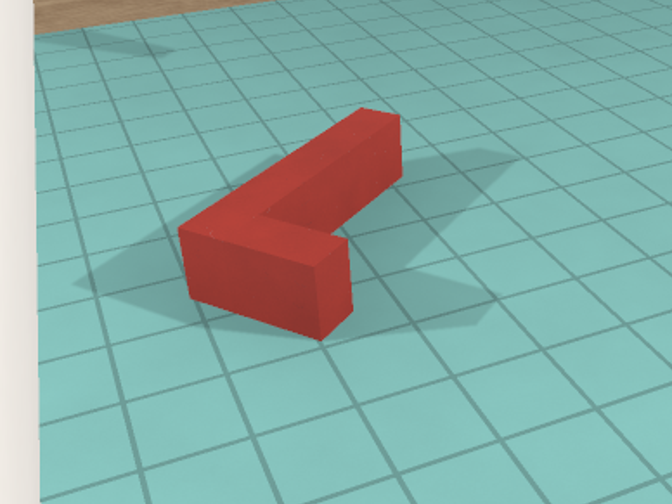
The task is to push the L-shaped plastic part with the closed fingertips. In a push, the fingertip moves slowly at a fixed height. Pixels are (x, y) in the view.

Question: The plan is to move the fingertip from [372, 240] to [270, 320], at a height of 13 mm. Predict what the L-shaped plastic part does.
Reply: It slides, and turns clockwise by about 20° (seen from above).
